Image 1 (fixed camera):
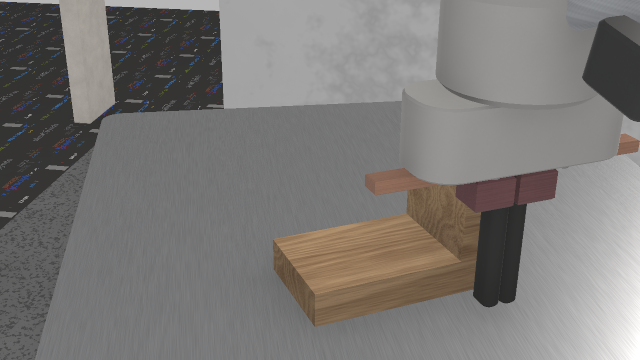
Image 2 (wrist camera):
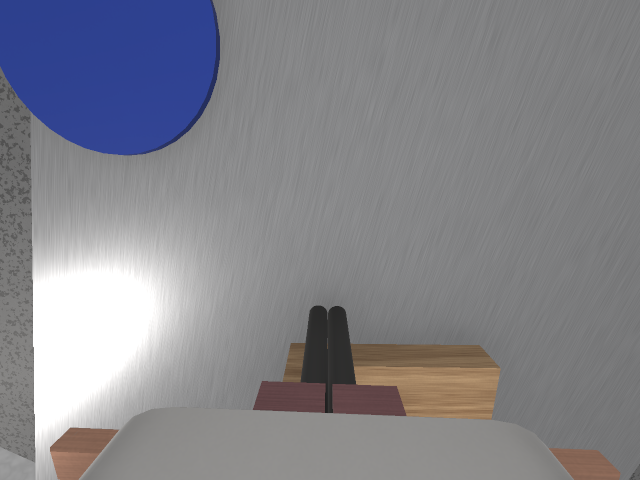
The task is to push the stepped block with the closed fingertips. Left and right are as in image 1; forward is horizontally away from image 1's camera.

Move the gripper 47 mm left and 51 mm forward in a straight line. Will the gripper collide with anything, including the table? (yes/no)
yes
